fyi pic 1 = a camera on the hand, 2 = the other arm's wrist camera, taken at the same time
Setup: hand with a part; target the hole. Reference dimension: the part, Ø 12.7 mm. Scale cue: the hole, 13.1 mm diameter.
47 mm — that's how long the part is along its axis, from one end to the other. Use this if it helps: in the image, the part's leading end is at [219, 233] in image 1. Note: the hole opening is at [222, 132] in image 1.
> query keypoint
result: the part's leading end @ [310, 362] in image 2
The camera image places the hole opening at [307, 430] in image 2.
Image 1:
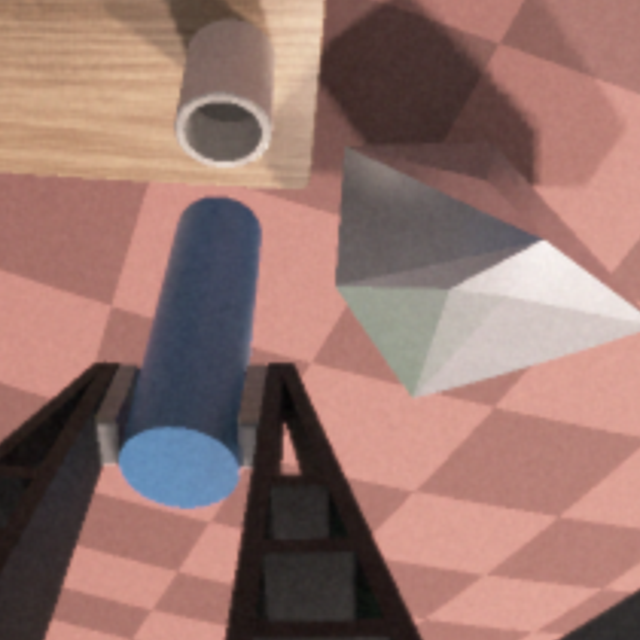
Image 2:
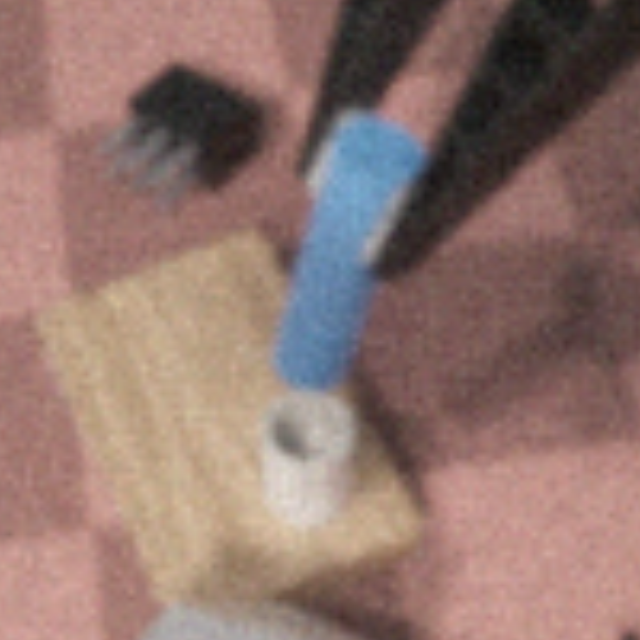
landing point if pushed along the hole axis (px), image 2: [311, 434]
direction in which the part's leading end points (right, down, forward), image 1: [0.01, -0.39, 0.92]

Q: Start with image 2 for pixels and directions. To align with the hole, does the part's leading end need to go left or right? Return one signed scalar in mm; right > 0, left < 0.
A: -0.7

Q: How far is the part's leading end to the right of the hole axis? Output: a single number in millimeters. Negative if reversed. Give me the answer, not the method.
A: 0.7

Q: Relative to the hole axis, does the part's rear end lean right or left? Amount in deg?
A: right, 12°

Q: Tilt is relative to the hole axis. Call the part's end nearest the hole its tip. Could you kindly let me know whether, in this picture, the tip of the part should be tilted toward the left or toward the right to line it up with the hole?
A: The tip should be tilted toward the right.
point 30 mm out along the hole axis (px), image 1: [207, 267]

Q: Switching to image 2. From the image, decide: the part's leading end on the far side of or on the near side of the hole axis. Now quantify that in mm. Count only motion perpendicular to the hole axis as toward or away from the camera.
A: near side, 1.0 mm
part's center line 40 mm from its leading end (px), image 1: [186, 423]

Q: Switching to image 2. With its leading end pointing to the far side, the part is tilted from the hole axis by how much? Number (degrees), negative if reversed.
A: -7

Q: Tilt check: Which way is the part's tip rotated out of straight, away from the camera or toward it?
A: The tip is rotated 7° toward the camera.
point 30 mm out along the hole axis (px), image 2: [305, 334]
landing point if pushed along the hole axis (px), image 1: [229, 131]

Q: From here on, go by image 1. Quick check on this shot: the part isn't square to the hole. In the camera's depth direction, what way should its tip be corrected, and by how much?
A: Toward the camera, 14°
